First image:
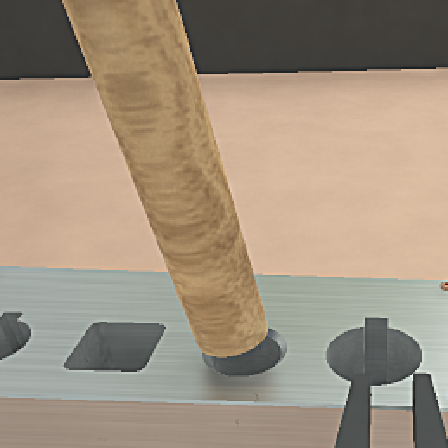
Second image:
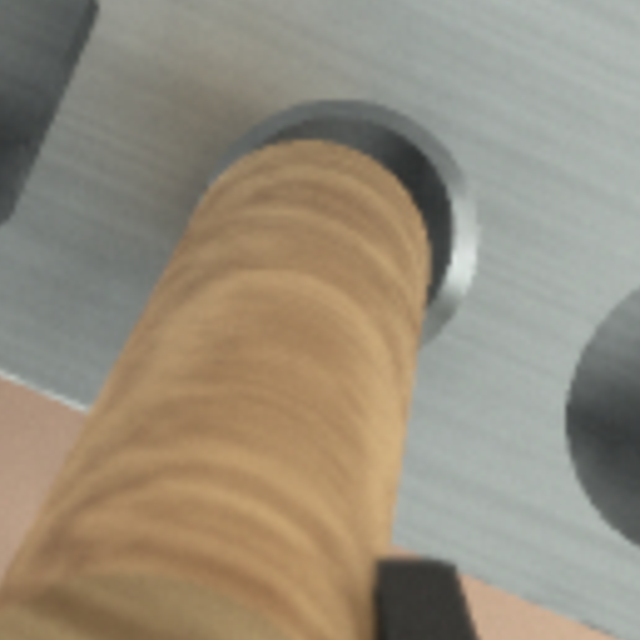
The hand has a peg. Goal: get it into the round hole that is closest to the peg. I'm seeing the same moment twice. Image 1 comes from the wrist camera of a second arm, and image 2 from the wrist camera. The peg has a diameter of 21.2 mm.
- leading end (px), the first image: [232, 333]
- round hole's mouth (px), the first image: [245, 349]
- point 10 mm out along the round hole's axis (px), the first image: [241, 322]
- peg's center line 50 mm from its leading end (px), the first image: [178, 171]
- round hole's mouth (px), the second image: [335, 241]
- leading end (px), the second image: [307, 262]
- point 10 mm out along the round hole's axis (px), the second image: [342, 268]
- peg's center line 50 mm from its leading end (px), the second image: [252, 431]
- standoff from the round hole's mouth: 7 mm
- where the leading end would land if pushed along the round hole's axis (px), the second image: [303, 243]
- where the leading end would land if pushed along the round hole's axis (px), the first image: [236, 352]
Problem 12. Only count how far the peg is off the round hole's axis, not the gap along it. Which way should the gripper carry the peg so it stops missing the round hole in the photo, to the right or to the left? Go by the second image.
It should carry it to the right.
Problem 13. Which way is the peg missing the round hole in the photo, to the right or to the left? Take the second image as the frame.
It's missing it to the left.
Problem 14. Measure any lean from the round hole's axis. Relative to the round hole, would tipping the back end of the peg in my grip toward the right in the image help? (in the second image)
Yes
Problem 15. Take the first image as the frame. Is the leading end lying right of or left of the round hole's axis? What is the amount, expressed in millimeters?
left, 3 mm
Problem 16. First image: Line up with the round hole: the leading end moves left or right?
right
